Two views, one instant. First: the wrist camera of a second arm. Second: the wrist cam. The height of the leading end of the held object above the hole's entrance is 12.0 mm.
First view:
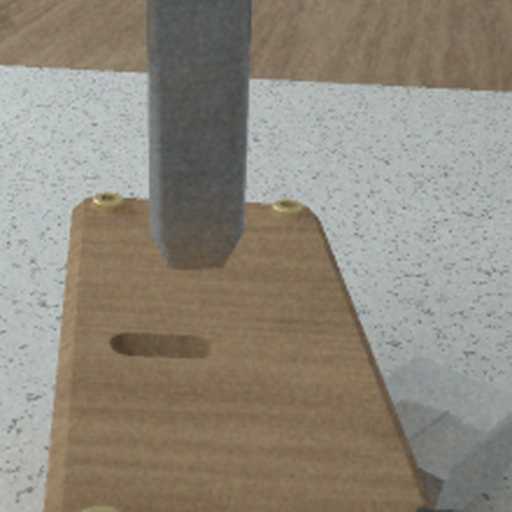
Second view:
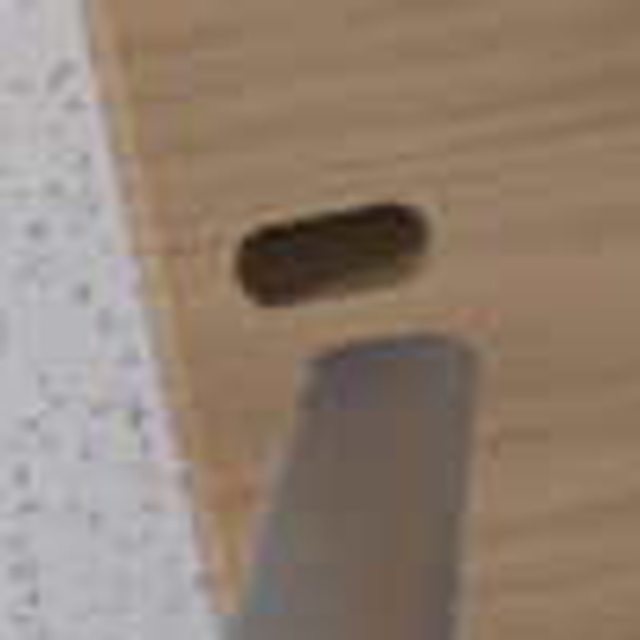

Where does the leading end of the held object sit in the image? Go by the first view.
(196, 266)

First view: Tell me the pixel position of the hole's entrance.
(161, 345)

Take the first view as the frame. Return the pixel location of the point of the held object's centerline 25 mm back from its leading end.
(198, 24)

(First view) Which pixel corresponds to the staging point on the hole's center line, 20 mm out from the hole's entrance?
(178, 184)

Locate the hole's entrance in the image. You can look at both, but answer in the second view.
(333, 255)

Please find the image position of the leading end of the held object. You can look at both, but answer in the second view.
(395, 351)

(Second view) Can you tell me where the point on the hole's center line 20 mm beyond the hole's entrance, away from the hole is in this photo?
(345, 352)

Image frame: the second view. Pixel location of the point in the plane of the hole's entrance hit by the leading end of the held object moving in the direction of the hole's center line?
(385, 294)

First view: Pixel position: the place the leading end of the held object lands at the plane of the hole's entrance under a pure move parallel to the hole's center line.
(185, 360)

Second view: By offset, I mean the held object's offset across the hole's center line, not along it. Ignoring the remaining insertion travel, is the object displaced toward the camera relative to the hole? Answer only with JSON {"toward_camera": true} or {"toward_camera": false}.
{"toward_camera": false}

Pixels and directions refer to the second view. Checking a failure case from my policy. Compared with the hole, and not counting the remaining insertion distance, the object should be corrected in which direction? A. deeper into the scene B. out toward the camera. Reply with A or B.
B

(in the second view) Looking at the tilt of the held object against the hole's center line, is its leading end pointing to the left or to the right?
right

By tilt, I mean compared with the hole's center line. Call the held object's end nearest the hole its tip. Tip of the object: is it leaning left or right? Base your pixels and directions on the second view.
Right.

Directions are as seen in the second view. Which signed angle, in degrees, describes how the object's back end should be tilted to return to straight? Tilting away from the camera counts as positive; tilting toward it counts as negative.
+3°

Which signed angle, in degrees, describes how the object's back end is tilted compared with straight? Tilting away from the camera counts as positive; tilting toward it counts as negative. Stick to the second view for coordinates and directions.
-3°
